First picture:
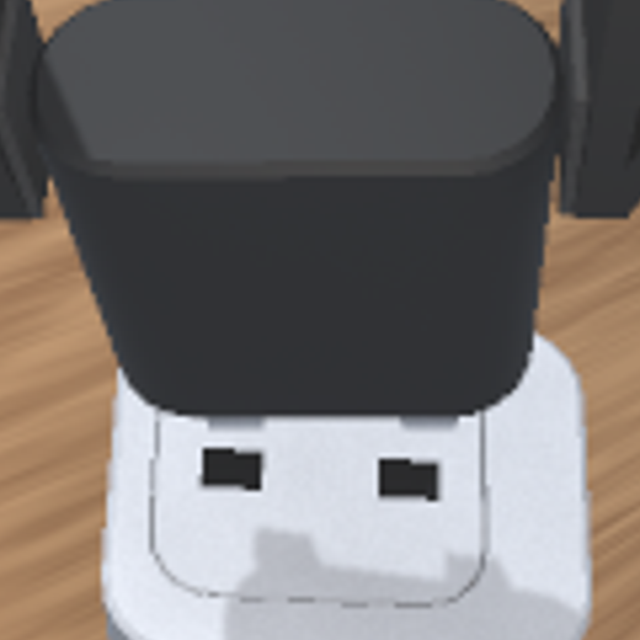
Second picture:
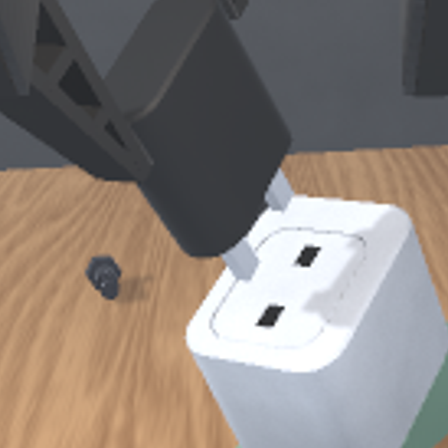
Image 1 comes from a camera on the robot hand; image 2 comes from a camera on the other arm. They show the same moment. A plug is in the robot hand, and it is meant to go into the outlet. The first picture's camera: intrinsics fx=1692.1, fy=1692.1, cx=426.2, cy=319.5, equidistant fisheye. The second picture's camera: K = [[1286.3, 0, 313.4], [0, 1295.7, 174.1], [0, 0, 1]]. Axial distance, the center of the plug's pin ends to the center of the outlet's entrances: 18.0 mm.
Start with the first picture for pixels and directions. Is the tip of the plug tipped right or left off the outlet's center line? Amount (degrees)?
Right, 8 degrees

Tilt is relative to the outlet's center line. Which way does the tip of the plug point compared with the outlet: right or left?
Right
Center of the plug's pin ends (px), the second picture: (266, 236)
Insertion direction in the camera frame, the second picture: [0.29, 0.75, 0.60]
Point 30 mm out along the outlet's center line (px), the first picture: (346, 370)
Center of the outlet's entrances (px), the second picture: (289, 285)

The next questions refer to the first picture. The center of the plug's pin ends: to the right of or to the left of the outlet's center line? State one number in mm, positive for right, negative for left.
-0.3

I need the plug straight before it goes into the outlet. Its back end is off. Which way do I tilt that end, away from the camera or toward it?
Away from the camera.

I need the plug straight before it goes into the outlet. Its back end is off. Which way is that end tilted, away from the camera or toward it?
Toward the camera.
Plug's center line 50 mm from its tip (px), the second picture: (183, 102)
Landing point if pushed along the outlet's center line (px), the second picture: (288, 286)
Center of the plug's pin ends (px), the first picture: (332, 414)
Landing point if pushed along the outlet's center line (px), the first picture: (318, 472)

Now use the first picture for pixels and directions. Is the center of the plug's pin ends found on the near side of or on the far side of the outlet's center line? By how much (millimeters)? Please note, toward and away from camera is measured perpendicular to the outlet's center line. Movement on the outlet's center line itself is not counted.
Far side, 0.1 mm
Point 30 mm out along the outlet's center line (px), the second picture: (252, 201)
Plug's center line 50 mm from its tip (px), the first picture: (305, 182)
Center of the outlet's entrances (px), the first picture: (320, 474)
